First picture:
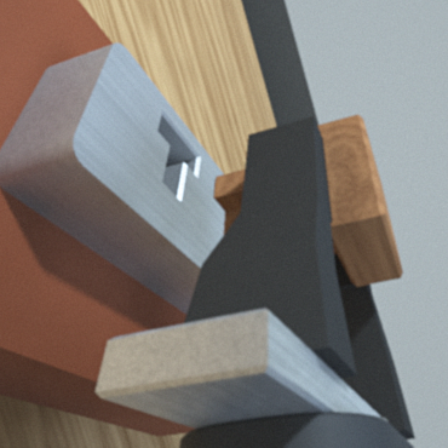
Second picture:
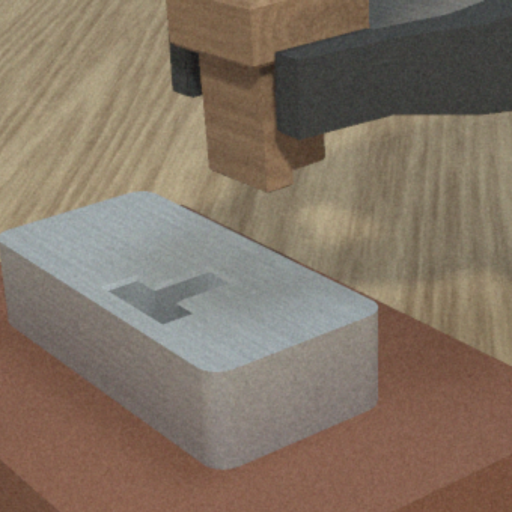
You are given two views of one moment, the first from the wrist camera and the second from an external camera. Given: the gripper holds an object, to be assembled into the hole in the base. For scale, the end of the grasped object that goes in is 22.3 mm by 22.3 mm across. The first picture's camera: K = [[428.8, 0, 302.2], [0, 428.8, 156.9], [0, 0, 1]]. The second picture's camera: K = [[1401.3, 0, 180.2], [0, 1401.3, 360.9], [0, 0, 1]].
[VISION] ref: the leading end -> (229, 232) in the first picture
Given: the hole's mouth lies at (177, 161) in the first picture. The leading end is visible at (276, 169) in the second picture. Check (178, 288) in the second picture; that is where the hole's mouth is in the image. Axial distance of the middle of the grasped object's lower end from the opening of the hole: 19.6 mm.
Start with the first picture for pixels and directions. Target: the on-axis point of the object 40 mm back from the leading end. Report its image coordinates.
(370, 198)
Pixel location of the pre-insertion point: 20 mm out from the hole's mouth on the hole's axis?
(232, 145)
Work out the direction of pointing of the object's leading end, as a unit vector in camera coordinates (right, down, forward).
[-0.95, 0.25, 0.18]
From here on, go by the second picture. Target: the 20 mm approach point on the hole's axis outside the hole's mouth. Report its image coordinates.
(172, 205)
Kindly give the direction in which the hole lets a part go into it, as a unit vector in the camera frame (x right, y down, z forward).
[0.06, 0.88, 0.47]
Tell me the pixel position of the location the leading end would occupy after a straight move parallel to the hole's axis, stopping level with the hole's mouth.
(279, 248)
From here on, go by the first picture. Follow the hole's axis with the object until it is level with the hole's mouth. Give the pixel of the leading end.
(166, 246)
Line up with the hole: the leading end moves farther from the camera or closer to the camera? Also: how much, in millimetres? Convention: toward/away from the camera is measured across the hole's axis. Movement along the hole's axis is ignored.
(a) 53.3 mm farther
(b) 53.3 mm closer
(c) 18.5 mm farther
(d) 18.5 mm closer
c
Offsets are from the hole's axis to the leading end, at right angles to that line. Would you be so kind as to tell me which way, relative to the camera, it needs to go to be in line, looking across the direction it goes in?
Away from the camera
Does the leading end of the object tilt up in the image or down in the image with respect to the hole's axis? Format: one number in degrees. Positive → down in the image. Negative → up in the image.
0
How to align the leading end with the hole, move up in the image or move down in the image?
up
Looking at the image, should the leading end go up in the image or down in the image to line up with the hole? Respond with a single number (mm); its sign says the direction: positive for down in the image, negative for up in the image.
-24.4
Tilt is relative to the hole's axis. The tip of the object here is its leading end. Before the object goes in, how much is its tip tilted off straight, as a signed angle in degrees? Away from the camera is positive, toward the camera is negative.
-2°
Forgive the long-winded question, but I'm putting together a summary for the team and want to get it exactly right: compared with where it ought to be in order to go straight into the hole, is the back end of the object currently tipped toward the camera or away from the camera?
Away
